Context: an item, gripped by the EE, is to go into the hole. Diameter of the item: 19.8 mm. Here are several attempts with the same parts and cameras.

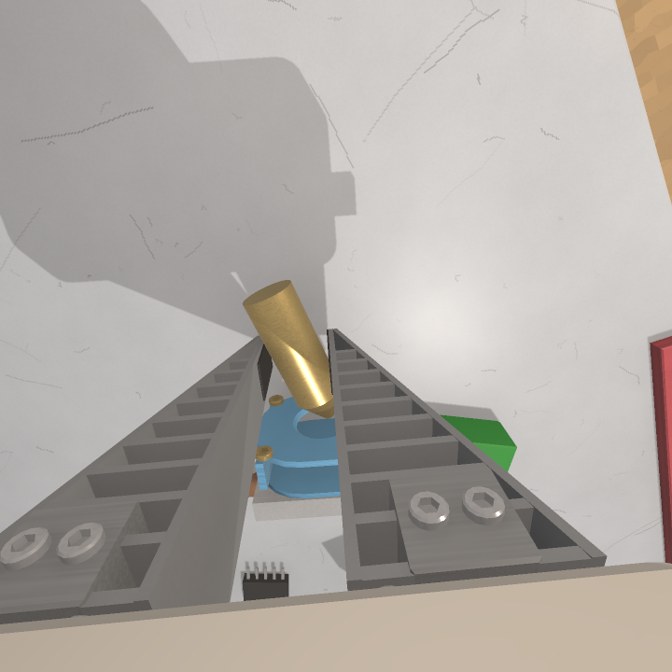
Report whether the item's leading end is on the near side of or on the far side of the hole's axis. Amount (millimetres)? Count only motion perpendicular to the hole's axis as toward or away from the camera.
far side, 2 mm

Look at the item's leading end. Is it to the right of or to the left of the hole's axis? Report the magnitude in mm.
right, 3 mm

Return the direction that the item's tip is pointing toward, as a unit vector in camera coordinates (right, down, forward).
[0.39, 0.84, 0.37]

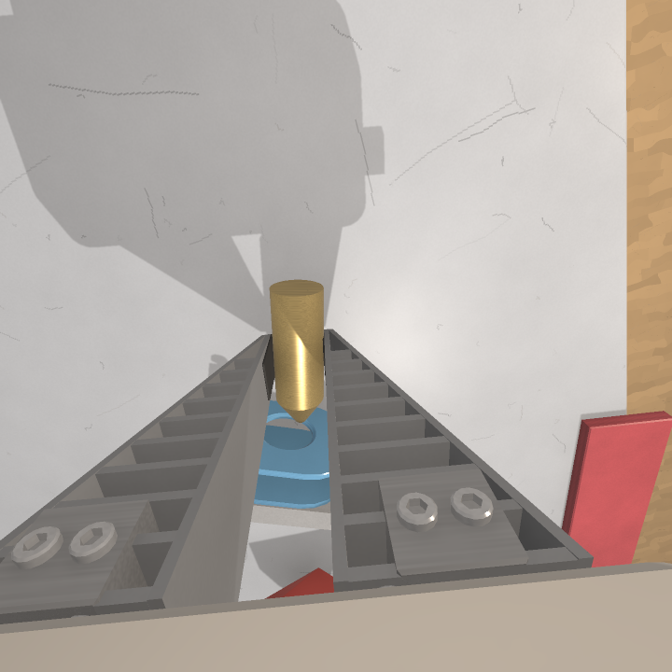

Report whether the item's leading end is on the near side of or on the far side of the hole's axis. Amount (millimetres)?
0 mm

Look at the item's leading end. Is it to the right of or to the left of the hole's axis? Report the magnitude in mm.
right, 5 mm

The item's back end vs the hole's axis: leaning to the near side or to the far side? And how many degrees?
near side, 2 degrees

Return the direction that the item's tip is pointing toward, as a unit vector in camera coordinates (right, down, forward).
[-0.01, 0.91, 0.41]

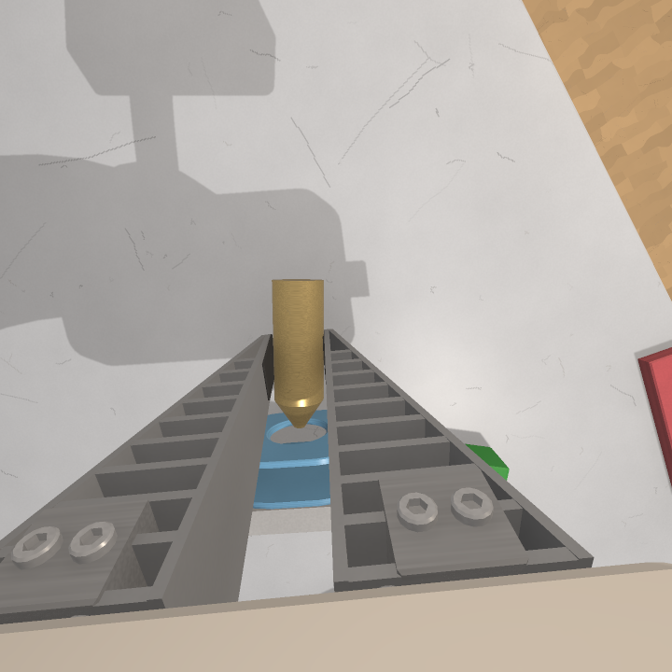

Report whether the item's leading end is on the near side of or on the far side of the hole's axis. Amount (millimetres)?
far side, 2 mm

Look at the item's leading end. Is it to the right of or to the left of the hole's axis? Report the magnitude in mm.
right, 1 mm

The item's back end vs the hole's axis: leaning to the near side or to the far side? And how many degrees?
near side, 1 degree

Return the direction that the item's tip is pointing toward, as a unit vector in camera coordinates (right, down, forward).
[-0.01, 0.99, 0.17]

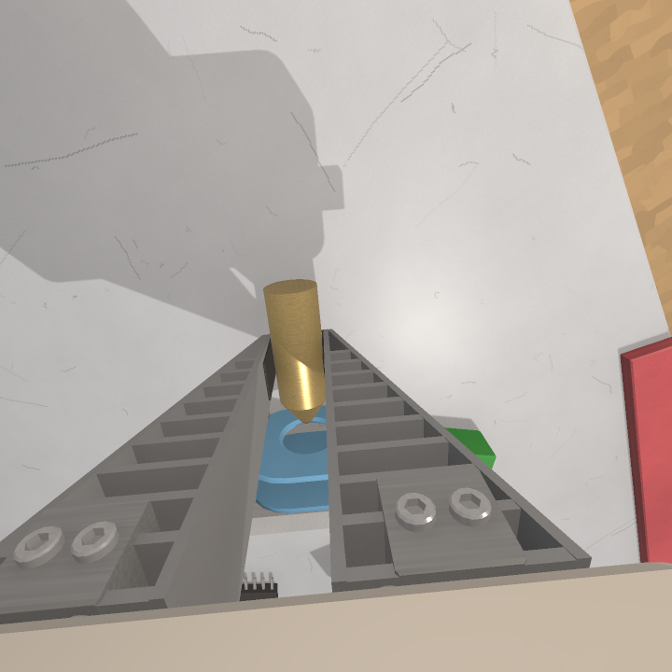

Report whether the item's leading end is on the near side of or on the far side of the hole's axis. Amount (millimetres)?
0 mm

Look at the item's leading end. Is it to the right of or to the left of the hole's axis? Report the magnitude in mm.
0 mm

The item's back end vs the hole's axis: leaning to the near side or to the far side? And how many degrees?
0 degrees

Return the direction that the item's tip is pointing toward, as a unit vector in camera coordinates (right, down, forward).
[0.08, 0.92, 0.38]

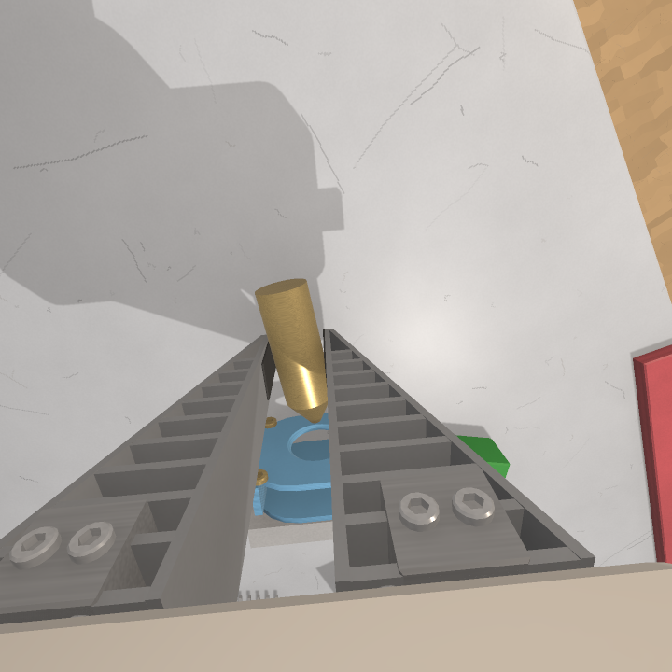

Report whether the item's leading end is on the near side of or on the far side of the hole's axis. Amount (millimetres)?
far side, 4 mm

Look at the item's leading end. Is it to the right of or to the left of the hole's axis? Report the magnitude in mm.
0 mm

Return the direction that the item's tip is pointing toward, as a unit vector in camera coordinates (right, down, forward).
[0.20, 0.92, 0.35]

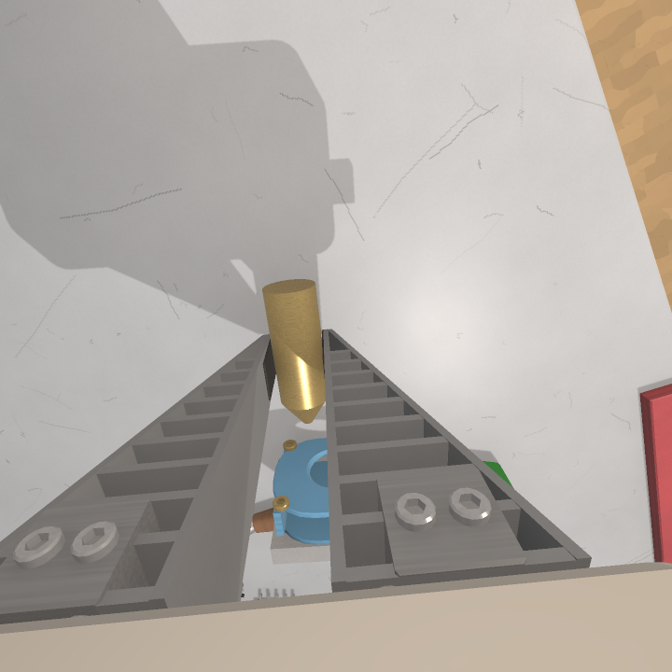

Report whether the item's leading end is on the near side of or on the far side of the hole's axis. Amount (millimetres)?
near side, 1 mm

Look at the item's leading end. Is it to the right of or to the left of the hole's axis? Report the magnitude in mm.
left, 9 mm

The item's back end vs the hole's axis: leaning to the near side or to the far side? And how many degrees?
far side, 1 degree

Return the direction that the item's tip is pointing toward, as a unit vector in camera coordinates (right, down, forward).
[0.09, 0.92, 0.37]
